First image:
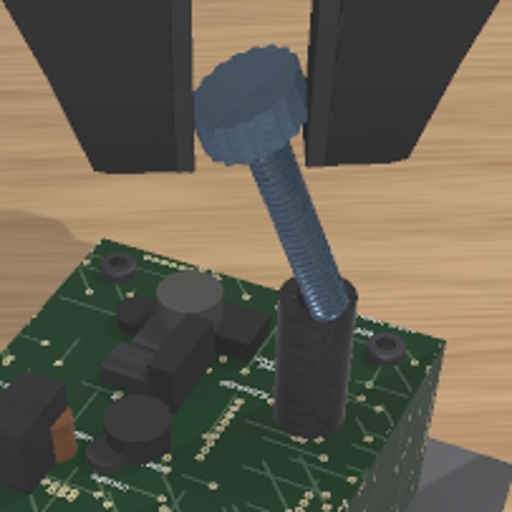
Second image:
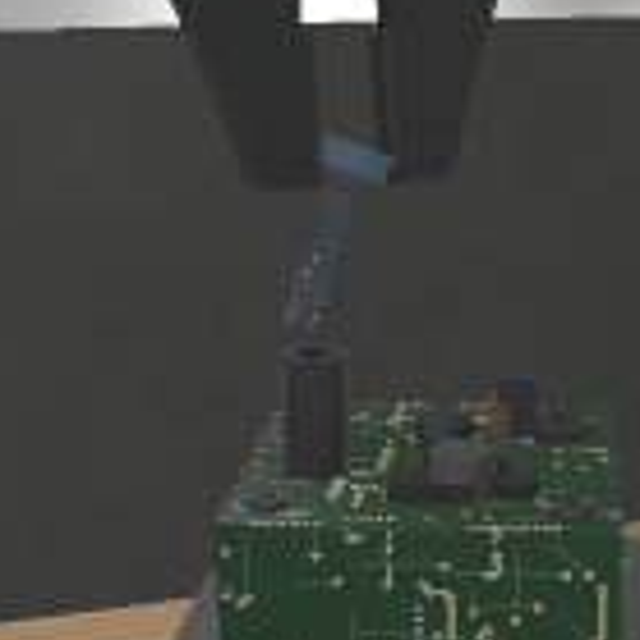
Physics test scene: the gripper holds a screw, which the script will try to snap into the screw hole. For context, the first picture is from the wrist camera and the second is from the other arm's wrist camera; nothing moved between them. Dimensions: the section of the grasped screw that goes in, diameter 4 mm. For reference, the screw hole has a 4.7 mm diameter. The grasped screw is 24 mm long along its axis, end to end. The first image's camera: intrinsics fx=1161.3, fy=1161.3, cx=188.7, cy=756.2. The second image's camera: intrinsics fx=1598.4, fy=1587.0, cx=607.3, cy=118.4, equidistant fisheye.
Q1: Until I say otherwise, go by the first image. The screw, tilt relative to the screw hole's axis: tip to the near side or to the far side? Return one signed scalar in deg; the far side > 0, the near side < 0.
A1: 6

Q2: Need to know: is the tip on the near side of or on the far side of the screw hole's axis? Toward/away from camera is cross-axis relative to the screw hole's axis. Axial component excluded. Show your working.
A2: The first image: tip at [329, 306], screw hole at [317, 296]
The second image: tip at [295, 326], screw hole at [313, 353]
Let g be the gap along the axis, d the offset away from the first image's camera, and s the offset to the right in the first image
s ≈ 1.3 mm
In the first image it looks -0.9 mm out along the axis: 0.8 g + 0.6 d = -0.9
In the second image it looks 3.3 mm out along the axis: 0.96 g - 0.27 d - 0.06 s = 3.3
Solving: g = 2.3 mm, d = -4.5 mm
So: near side
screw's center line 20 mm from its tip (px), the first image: [258, 126]
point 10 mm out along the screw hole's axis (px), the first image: [325, 203]
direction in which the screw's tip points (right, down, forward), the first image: [0.39, 0.43, 0.81]
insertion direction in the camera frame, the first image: [0.03, 0.53, 0.85]
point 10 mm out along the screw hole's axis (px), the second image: [312, 272]
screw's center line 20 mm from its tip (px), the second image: [347, 173]
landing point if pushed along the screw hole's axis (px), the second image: [296, 343]
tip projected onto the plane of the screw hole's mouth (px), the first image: [328, 326]

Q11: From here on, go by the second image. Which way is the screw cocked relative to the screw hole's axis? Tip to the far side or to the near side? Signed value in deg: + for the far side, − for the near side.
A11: -10

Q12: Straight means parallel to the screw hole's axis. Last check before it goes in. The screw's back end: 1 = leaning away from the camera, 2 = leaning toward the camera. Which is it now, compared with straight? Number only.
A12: 1
